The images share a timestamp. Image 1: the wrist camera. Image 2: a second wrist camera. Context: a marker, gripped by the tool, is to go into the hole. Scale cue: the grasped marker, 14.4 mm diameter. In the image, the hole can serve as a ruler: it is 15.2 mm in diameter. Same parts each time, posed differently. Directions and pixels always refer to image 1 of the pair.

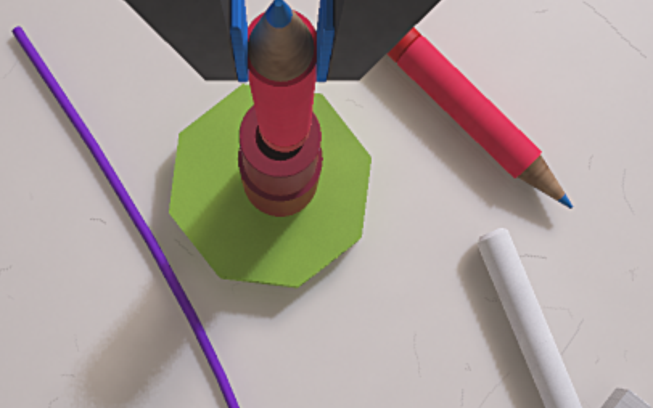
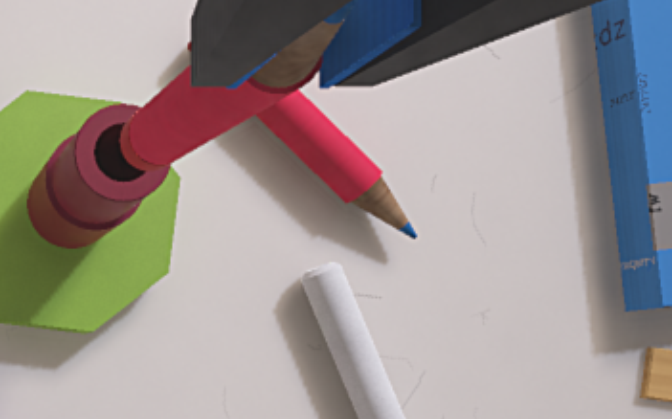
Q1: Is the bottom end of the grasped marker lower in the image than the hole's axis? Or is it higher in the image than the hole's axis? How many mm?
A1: 2.0 mm lower
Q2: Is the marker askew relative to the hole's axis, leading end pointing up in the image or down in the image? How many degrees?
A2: 4° up

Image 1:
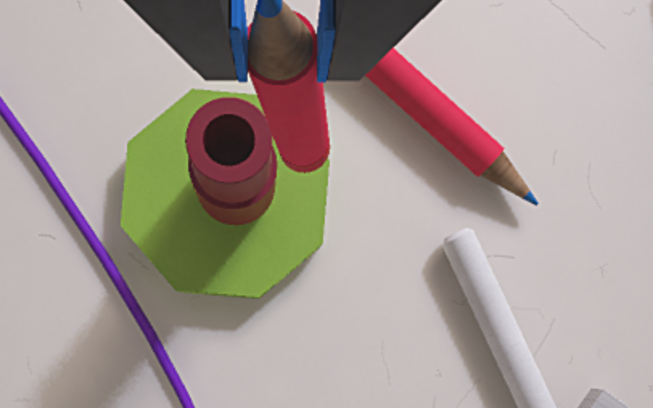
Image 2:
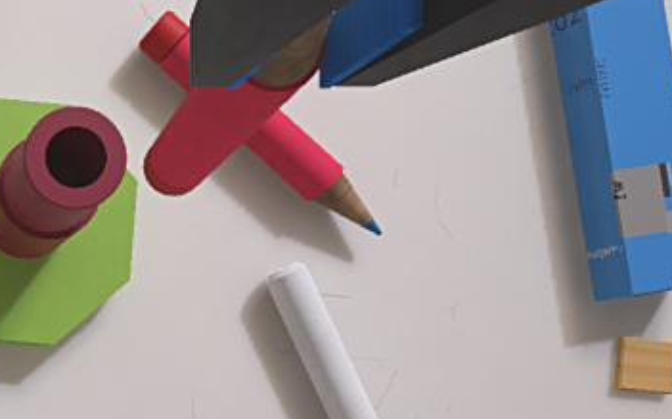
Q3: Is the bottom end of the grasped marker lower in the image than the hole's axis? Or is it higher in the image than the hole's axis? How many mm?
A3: 4.0 mm lower
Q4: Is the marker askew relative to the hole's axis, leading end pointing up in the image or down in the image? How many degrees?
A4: 0°

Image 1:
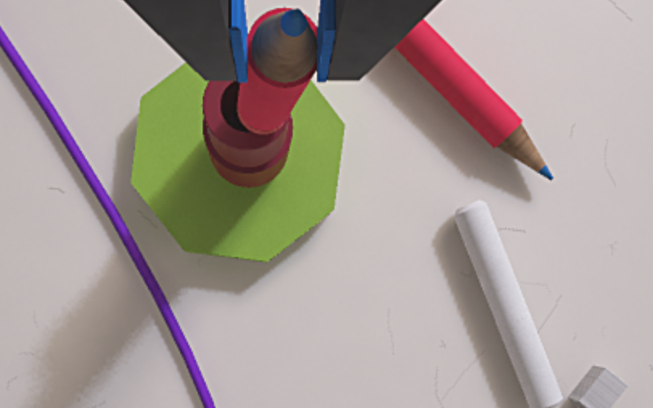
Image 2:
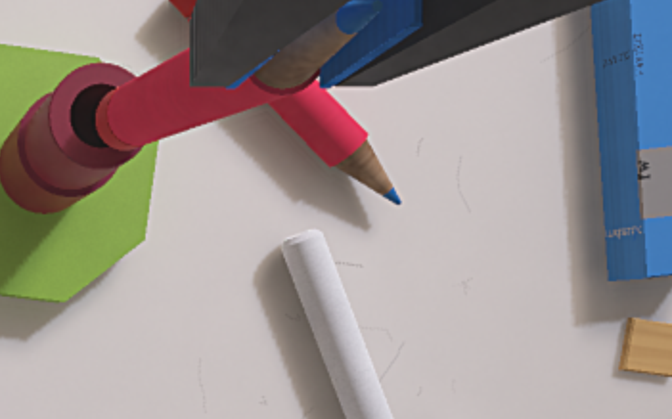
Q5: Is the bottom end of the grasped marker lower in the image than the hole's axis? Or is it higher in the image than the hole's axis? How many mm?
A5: 1.7 mm lower
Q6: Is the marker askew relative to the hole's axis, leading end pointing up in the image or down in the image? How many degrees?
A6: 5° up
